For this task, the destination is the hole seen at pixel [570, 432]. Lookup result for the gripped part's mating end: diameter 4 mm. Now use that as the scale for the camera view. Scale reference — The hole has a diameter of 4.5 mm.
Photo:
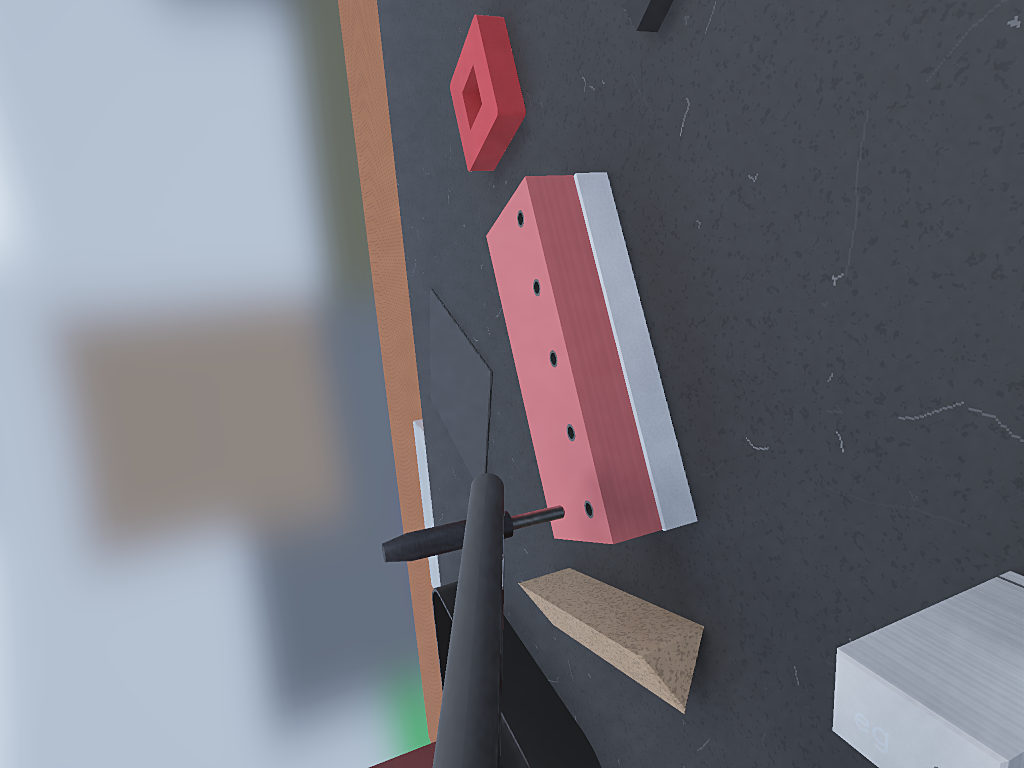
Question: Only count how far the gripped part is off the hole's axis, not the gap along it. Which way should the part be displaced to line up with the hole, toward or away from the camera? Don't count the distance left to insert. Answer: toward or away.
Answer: away

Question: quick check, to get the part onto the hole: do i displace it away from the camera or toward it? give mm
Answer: away from the camera, 20.4 mm

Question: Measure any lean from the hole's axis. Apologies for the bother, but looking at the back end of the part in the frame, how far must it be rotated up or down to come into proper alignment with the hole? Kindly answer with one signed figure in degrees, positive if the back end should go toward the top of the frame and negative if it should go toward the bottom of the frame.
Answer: -2°

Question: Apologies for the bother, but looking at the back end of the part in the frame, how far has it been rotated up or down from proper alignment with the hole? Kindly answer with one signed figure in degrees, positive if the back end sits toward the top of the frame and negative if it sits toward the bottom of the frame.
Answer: +2°

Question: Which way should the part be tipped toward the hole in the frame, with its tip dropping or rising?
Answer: rising

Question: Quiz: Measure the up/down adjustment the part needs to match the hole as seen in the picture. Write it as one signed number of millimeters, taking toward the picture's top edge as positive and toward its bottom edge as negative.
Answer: +24.3 mm

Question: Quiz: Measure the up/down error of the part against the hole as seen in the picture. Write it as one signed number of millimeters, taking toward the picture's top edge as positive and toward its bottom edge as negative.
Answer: -24.3 mm
